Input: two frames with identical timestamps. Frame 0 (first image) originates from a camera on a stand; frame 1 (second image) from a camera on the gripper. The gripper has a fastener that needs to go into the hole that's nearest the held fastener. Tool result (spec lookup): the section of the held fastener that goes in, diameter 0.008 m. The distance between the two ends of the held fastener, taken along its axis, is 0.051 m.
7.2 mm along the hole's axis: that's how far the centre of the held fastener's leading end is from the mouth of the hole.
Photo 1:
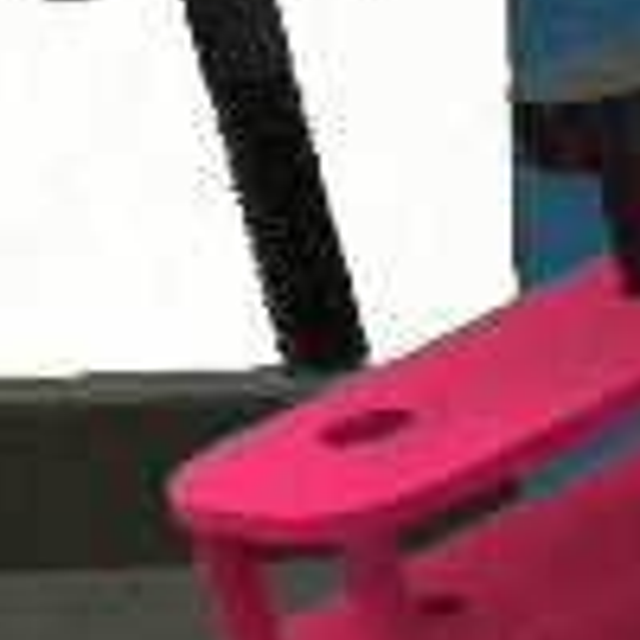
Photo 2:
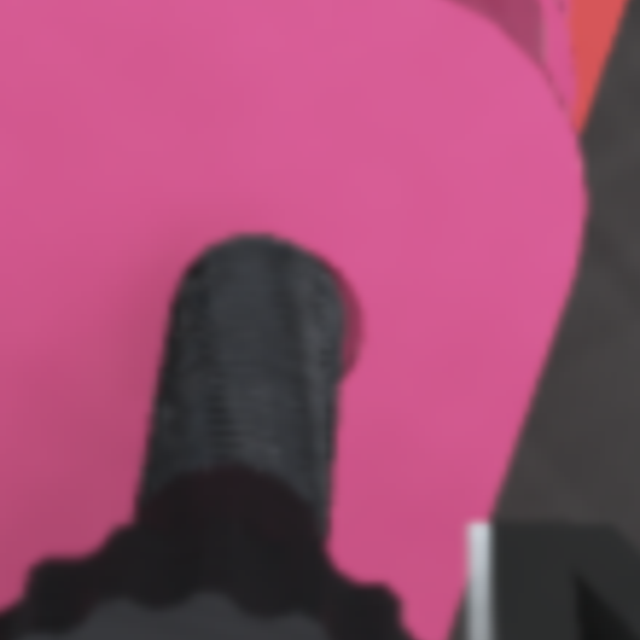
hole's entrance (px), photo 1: (366, 427)
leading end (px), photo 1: (327, 364)
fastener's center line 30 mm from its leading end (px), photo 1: (237, 30)
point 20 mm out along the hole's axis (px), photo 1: (308, 208)
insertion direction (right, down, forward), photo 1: [0.19, 0.93, 0.31]
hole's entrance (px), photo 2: (273, 327)
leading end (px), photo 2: (258, 312)
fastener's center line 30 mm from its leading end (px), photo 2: (223, 590)
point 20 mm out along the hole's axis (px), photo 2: (254, 497)
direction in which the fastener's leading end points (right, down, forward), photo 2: [0.00, -0.38, 0.93]
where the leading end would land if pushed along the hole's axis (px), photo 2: (264, 257)
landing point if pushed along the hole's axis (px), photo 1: (348, 443)
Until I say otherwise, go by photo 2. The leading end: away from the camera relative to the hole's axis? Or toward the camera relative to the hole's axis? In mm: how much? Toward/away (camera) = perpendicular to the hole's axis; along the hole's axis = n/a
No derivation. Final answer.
toward, 3.4 mm
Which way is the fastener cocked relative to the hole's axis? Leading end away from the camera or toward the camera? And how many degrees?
0°
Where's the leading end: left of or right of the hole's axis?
left
